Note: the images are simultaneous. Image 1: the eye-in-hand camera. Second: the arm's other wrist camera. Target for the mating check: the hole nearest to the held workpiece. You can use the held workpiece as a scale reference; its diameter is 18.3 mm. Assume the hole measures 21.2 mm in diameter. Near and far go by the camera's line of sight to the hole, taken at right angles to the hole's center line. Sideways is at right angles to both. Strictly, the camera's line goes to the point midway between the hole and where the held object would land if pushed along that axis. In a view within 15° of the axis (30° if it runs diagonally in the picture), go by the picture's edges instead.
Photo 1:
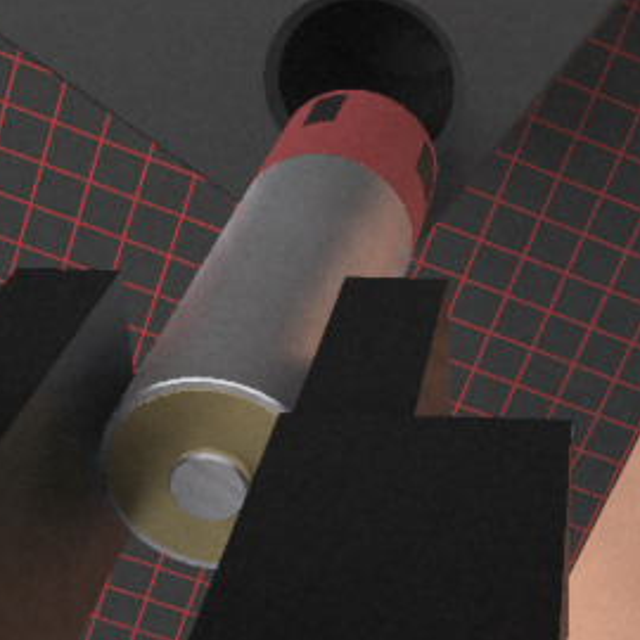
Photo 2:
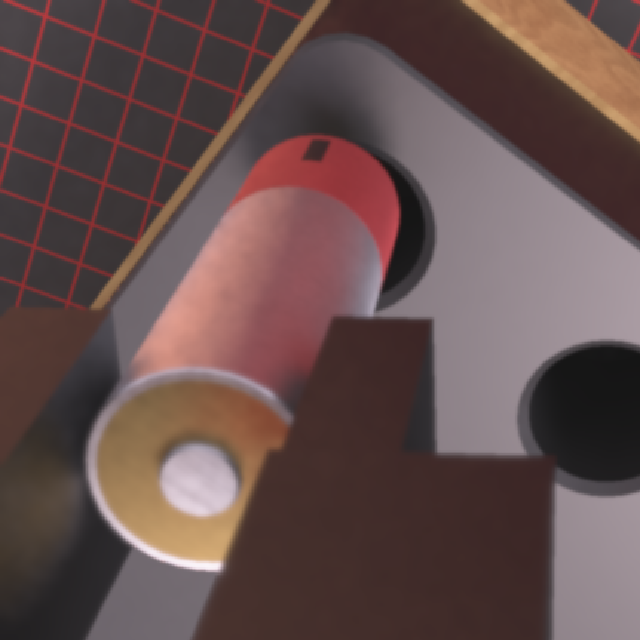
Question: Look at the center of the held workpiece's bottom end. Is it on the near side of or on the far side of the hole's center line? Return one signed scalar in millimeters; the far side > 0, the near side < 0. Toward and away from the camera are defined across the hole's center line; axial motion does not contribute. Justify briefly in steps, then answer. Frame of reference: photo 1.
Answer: Photo 1: tip at [358, 163], hole at [364, 88]
Photo 2: tip at [321, 209], hole at [339, 229]
Let g be the gap along the axis, d the offset away from photo 1's camera, and s the offset to the right in photo 1
s ≈ 3.0 mm
In photo 1 it looks 8.1 mm out along the axis: 0.34 g + 0.94 d - 0.02 s = 8.1
In photo 2 it looks -1.4 mm out along the axis: 0.4 g - 0.92 d - 0.03 s = -1.4
Solving: g = 9.1 mm, d = 5.4 mm
=> 5.4
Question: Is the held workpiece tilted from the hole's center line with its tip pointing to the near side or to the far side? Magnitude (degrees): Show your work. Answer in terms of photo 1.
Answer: Tip at [358, 163]
50 mm back along its center line: [257, 382]
If it were straight, that would be at [270, 365]
The difference has a component of 20.9 px to the far side
At about 9.91 px/mm, that's 20.9 / 9.91 = 2.1 mm
Its rear end leans asin(2.1 / 50) = 2° that way, so its tip points to the near side
=> Near side, 2°
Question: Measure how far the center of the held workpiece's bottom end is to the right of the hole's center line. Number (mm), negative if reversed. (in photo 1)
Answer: 3.0
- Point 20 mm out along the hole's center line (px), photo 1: [337, 145]
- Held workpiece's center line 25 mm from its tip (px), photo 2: [286, 287]
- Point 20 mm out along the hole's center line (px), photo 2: [311, 294]
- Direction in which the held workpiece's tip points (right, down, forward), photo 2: [-0.04, -0.41, 0.91]
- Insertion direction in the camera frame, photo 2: [-0.01, -0.44, 0.90]
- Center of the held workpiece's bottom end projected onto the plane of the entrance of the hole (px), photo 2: [334, 183]
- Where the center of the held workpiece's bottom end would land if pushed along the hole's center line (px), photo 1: [370, 137]
